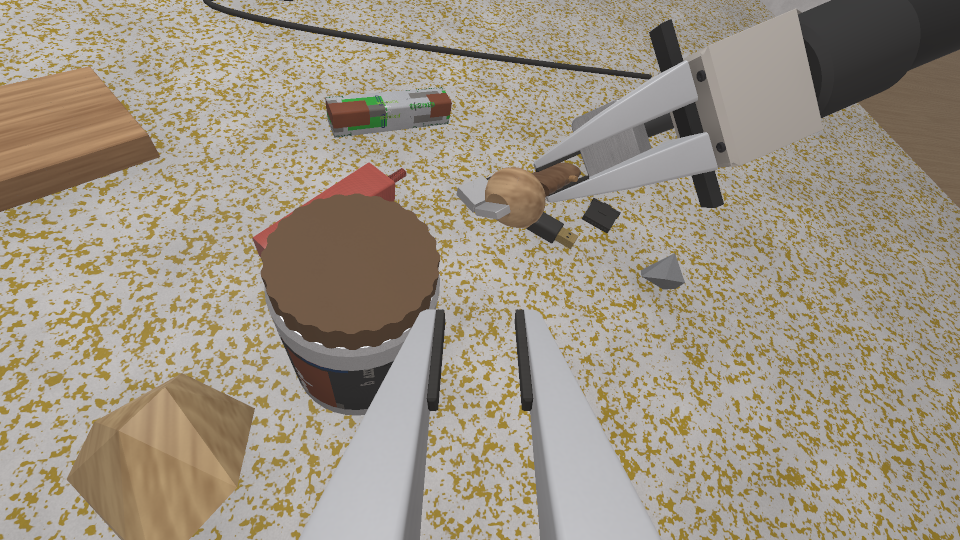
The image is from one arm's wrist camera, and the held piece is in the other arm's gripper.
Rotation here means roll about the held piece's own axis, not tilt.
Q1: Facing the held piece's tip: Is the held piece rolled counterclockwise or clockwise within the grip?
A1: Clockwise

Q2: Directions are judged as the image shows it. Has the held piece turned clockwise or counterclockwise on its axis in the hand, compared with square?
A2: Clockwise

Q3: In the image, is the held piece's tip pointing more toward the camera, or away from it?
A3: Toward

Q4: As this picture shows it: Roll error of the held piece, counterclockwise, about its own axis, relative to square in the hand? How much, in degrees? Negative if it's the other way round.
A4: -18.0

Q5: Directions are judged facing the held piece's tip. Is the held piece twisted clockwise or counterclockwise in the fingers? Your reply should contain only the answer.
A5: Clockwise
